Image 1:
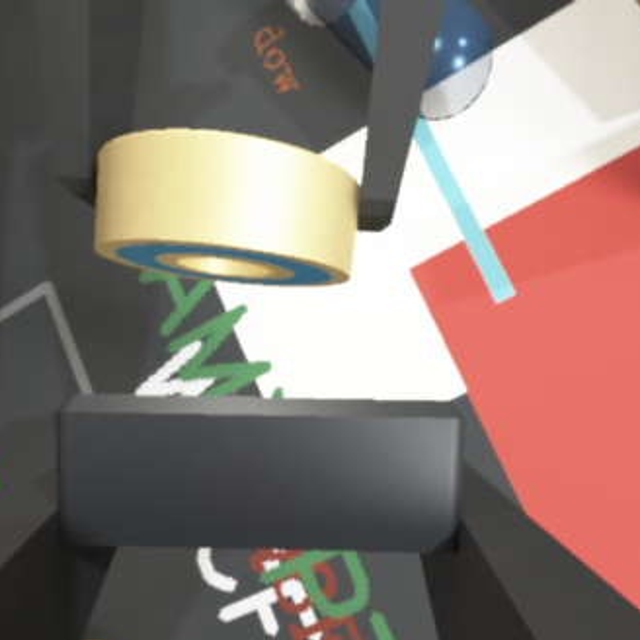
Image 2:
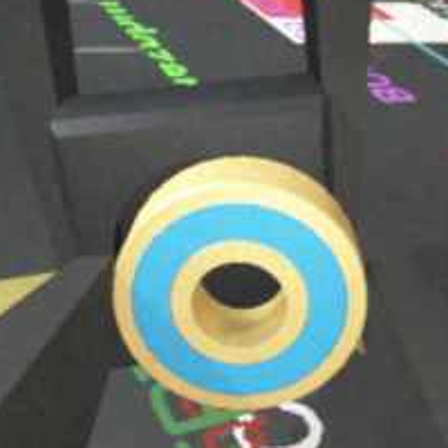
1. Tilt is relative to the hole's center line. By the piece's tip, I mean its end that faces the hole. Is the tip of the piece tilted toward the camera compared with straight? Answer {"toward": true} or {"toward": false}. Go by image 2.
{"toward": false}

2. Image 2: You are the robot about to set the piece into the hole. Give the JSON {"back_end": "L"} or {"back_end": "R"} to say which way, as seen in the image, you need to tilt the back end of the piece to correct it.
{"back_end": "R"}

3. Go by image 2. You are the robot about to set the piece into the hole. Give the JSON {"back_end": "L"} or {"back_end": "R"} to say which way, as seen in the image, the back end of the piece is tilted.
{"back_end": "L"}

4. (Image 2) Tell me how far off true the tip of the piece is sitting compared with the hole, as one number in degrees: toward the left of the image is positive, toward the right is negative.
-5°

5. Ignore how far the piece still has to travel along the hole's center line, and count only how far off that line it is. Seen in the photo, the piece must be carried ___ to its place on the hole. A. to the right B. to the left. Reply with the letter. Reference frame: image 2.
B

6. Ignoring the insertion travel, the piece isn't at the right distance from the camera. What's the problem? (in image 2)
It's too close to the camera.
